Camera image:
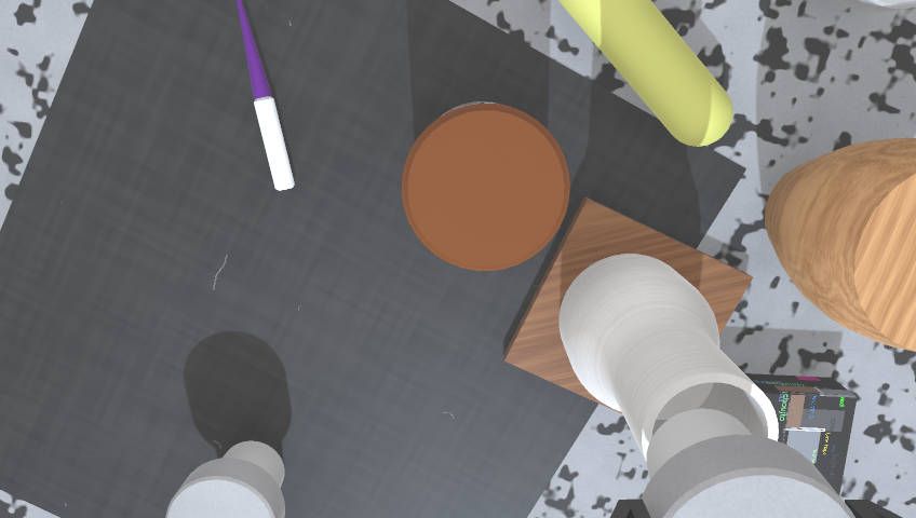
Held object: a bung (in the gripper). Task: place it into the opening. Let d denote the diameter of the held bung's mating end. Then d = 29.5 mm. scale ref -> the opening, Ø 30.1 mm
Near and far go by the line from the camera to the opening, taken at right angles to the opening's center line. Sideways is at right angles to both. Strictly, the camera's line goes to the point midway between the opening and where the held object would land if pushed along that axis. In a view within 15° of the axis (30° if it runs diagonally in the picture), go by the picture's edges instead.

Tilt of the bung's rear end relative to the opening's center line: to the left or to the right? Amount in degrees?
left, 3°
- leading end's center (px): [701, 458]
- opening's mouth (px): [709, 436]
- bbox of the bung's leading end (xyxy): [646, 408, 755, 506]
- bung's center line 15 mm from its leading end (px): [717, 490]
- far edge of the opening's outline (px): [739, 479]
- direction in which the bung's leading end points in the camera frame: [0.07, -0.23, 0.97]
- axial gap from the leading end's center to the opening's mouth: 7 mm
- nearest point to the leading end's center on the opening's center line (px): [719, 450]
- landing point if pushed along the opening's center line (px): [692, 444]
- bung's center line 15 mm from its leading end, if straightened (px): [721, 490]
